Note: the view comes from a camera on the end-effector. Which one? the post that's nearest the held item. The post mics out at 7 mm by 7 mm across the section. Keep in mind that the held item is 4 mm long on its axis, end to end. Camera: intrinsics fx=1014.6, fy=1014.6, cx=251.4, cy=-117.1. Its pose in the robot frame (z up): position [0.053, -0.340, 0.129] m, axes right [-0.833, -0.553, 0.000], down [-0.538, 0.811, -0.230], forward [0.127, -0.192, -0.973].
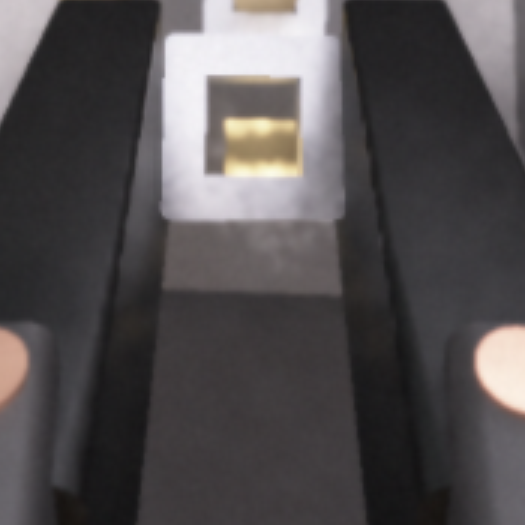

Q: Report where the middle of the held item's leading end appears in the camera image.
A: (249, 129)
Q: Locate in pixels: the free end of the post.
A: (262, 158)
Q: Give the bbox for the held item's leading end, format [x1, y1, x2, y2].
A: [161, 43, 337, 220]
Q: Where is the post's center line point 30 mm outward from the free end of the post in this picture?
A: (266, 173)
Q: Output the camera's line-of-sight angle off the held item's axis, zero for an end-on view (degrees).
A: 7°
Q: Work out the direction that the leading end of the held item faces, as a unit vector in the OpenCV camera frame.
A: [-0.07, 0.32, 0.94]
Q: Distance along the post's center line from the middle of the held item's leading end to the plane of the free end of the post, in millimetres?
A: Hard to tell when looking along the axis: roughly 11 to 22 mm. A look from the side would settle it.
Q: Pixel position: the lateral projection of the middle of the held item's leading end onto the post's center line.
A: (263, 163)
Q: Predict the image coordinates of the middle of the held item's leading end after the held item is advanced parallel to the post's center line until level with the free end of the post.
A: (250, 128)
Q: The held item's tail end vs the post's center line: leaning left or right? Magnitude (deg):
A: right, 4°
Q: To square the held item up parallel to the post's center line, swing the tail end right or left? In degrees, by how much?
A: left, 4°
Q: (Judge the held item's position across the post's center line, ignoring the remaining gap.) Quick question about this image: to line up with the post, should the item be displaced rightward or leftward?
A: It should be displaced rightward.
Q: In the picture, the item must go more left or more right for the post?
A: More right
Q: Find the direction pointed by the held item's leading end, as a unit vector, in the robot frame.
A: [0.00, 0.12, -0.99]
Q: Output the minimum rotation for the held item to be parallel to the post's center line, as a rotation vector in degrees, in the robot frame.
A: [-7, 0, 0]
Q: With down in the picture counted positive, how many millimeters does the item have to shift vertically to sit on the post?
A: 2.7 mm
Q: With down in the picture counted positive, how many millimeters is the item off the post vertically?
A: -2.7 mm
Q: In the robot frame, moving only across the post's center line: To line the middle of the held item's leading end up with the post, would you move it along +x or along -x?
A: -x
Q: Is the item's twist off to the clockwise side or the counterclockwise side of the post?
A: counterclockwise
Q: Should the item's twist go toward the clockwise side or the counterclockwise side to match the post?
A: clockwise
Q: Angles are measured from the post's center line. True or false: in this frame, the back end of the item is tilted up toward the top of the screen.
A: True
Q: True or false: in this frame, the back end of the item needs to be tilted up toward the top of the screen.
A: False
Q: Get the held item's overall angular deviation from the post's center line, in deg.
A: 7°
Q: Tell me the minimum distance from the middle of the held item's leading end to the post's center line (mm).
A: 3.0 mm
